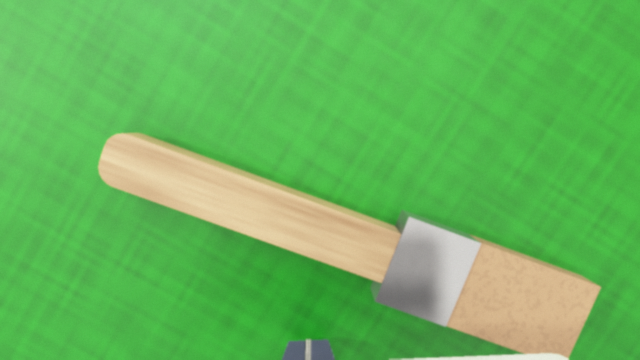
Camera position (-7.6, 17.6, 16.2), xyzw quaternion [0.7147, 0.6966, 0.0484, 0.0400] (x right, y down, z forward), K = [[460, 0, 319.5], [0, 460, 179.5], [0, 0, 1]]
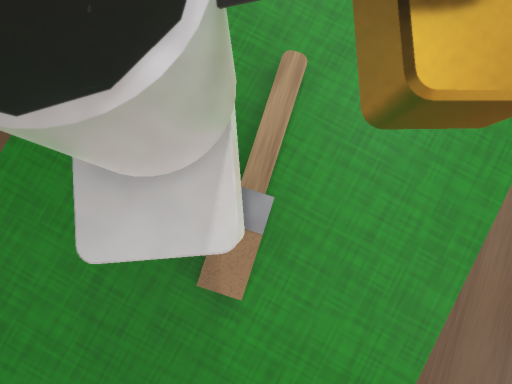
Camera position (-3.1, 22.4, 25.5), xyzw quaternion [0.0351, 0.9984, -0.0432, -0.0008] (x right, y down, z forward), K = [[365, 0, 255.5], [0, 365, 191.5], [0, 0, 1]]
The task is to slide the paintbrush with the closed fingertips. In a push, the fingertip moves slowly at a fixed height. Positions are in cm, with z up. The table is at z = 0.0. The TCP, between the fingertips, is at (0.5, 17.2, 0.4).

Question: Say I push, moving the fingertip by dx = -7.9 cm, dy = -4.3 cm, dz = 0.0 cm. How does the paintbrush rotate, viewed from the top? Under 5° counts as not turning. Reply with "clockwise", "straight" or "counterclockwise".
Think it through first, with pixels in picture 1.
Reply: The push goes from (308, 347) to (176, 131).
In picture 1, it goes mostly up.
The center of mass is at (375, 249).
The push's line passes left of the center of mass.
Pushing up, left of the center of mass, turns it clockwise.
Answer: clockwise

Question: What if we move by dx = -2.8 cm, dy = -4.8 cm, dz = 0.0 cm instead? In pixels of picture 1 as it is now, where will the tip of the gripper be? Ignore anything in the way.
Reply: (171, 275)

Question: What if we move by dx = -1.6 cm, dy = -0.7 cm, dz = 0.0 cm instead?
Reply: (287, 304)
